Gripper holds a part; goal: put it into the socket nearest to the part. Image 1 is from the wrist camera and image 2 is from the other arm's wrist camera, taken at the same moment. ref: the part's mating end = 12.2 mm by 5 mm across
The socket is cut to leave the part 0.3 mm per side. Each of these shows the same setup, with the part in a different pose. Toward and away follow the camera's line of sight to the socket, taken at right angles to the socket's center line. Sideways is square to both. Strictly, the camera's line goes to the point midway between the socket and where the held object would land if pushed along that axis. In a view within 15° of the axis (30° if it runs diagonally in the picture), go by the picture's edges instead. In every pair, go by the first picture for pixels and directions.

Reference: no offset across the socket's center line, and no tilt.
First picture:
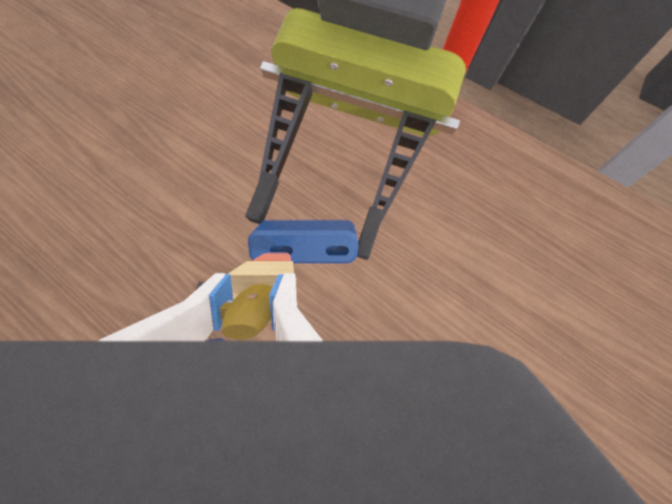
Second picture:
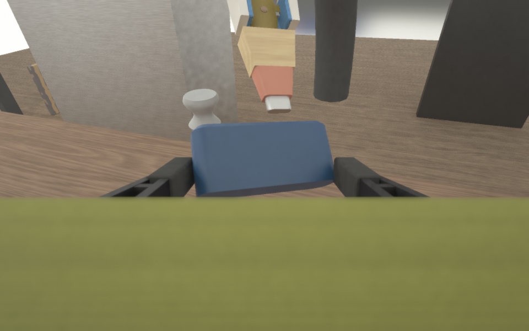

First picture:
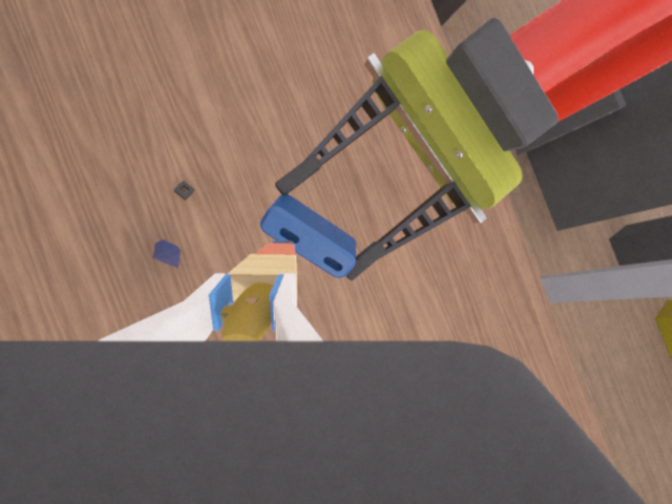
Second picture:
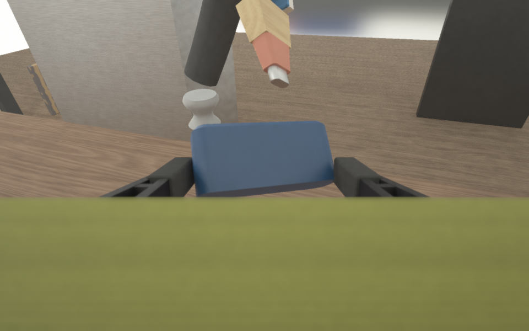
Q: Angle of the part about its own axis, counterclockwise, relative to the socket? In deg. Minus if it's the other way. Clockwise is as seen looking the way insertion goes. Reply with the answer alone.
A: 35
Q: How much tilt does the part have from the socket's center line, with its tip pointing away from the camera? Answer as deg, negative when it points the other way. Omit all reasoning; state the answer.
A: 0
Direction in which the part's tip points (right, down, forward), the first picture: [0.05, -0.45, 0.89]
